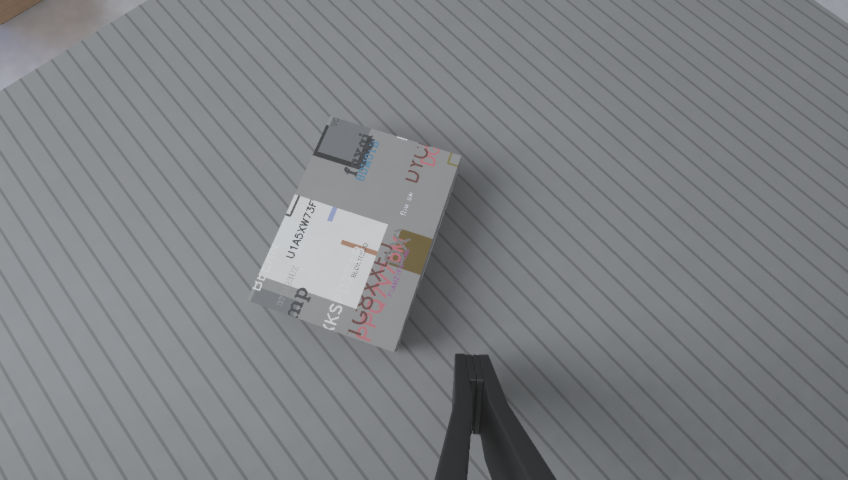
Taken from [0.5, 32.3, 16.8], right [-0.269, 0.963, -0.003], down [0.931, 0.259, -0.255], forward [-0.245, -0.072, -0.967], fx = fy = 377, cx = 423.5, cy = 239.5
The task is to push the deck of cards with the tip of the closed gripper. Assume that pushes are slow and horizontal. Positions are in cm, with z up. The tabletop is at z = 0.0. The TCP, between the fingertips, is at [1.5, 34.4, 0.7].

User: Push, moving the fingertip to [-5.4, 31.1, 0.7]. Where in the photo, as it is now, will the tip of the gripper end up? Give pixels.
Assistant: [434, 202]

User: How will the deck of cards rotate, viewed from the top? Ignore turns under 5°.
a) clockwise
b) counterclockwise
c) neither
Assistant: b
